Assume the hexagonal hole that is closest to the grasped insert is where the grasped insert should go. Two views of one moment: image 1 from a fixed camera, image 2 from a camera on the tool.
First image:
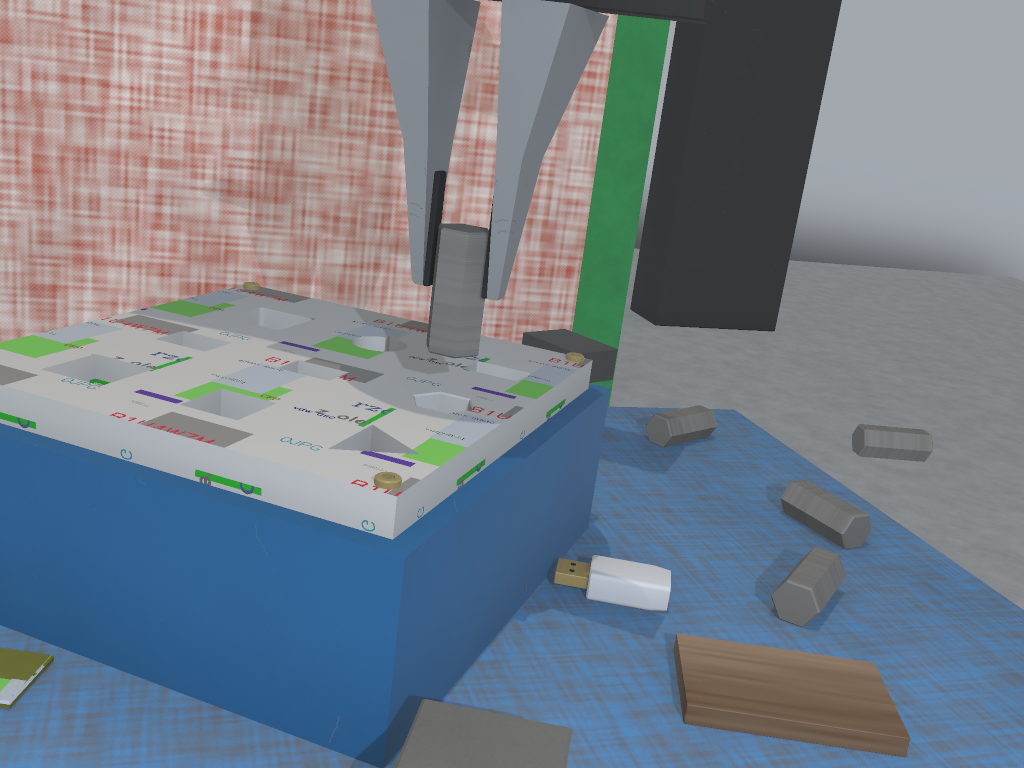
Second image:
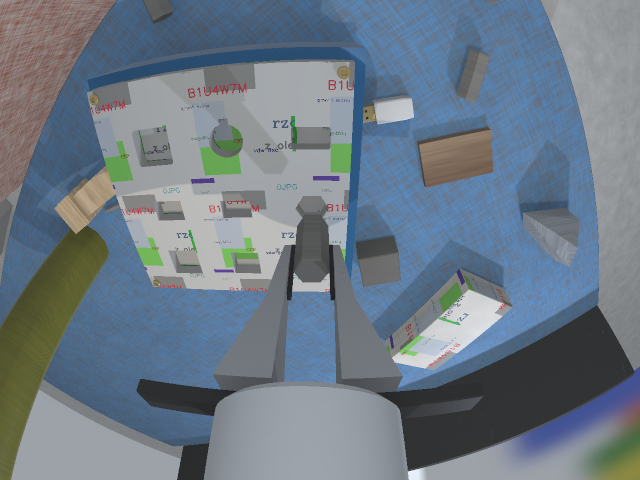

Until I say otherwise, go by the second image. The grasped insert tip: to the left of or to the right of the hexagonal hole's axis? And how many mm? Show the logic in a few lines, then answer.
Tip at [312, 225], hexagonal hole at [311, 208]
Gap along the axis ≈ 17.2 mm
Pushed straight in, it lands at [313, 209]
Its miss has a component of 1.5 px to the right
Scale that way ≈ 1.62 px/mm
Offset = 1.5 / 1.62 = 0.9 mm
=> Right, 0.9 mm
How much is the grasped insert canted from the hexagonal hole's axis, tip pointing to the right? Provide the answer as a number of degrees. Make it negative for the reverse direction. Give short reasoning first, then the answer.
Tip at [312, 225]
30 mm back along its center line: [311, 260]
If it were straight, that would be at [311, 260]
The difference has a component of 0.1 px to the right
At about 2.0 px/mm, that's 0.1 / 2.0 = 0.0 mm
Its back end leans asin(0.0 / 30) = 0° that way
=> 0
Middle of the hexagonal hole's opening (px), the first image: [443, 402]
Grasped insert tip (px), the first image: [451, 350]
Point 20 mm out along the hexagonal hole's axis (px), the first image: [450, 341]
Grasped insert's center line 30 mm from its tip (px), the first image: [462, 255]
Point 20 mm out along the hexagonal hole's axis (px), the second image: [311, 227]
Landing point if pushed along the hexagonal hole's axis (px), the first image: [446, 403]
